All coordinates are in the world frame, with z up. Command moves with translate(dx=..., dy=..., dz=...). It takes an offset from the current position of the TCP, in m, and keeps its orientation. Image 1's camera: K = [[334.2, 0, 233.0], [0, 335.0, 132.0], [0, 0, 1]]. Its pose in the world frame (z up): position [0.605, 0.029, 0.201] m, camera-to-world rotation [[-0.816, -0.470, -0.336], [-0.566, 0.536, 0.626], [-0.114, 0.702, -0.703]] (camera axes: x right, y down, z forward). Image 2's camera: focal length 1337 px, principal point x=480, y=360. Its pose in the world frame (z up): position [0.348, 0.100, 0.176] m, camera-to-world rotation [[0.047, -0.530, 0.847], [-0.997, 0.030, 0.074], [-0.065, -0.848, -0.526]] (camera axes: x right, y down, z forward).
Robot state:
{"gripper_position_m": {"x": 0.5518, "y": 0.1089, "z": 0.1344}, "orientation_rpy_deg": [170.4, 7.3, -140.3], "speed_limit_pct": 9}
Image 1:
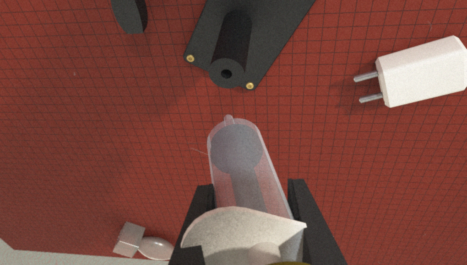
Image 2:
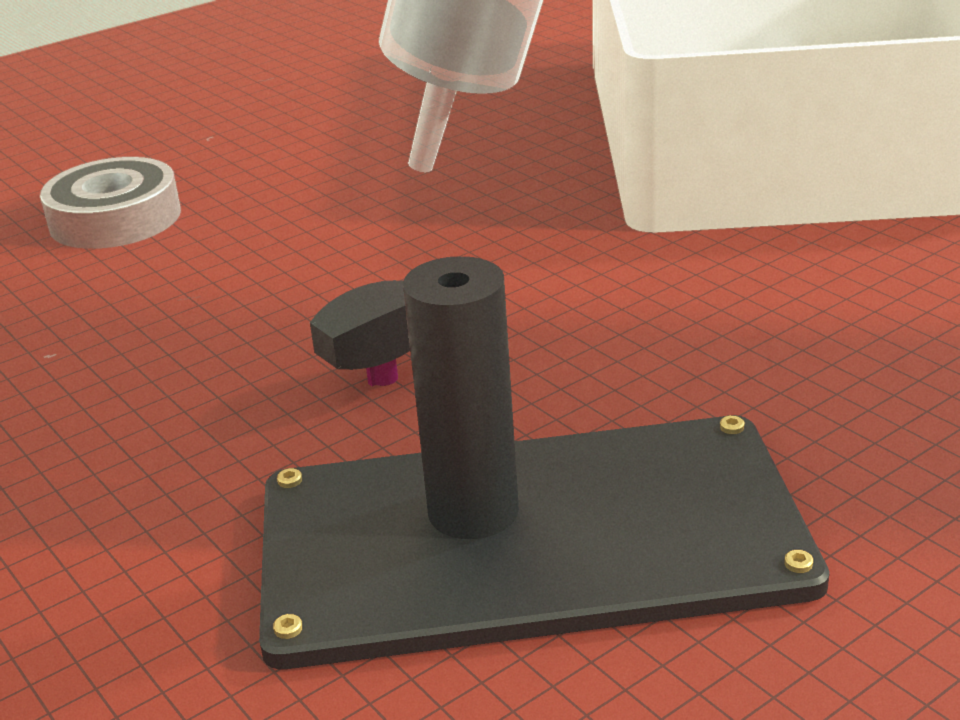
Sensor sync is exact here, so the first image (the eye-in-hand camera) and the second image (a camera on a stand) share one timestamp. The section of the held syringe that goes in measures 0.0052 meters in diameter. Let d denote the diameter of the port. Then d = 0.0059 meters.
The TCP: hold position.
translate(dx=0.0000, dy=0.0000, dz=0.0000)
